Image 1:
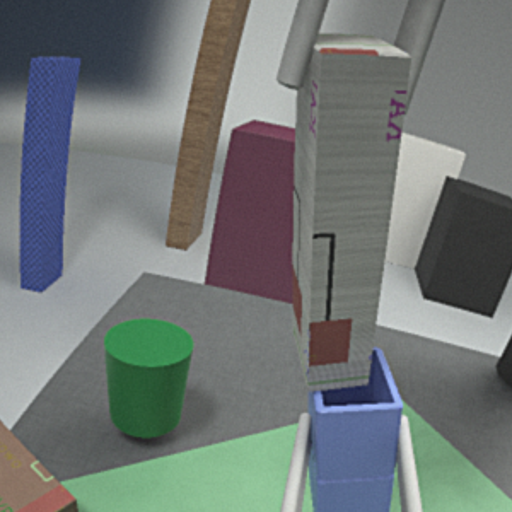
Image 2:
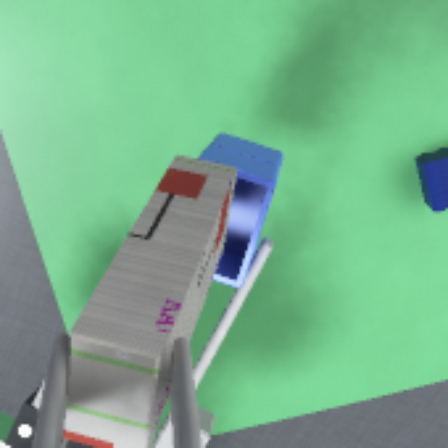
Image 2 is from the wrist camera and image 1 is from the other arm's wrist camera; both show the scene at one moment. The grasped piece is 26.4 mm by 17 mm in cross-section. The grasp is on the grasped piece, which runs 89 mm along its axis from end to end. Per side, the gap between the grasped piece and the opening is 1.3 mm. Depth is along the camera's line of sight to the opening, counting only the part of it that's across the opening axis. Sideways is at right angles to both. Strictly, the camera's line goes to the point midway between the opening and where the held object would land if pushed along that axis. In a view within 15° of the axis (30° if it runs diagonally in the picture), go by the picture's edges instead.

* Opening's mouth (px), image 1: [352, 376]
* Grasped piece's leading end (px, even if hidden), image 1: [328, 357]
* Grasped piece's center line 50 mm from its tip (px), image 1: [338, 202]
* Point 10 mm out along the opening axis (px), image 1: [353, 346]
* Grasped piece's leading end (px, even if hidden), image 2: [200, 203]
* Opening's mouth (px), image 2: [219, 224]
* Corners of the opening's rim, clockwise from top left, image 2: [200, 165], [267, 187], [236, 281], [172, 259]
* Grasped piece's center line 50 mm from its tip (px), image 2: [157, 295]
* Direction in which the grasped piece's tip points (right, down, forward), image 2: [0.27, -0.53, 0.80]
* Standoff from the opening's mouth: 3.5 mm
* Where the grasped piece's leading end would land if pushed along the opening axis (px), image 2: [202, 200]
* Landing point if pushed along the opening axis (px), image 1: [328, 367]
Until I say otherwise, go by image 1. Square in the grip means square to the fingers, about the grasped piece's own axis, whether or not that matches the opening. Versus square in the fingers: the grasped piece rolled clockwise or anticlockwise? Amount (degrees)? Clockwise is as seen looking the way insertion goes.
Clockwise, 3.6 deg
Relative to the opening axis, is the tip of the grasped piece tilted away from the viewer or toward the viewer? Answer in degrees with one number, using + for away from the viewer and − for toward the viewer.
12.3
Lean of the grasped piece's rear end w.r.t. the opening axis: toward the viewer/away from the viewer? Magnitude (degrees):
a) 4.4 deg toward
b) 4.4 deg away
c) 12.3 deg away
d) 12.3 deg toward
d
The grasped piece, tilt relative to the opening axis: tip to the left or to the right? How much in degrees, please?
Left, 2.2 deg
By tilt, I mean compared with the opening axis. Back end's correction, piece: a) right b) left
b
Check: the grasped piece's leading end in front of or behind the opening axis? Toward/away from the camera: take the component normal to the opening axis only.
Behind
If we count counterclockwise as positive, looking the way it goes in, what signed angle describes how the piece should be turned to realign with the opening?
-6.2°
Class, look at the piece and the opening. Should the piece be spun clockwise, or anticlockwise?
clockwise
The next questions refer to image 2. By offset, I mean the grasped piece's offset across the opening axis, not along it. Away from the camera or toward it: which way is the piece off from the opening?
toward
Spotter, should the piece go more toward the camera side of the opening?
No
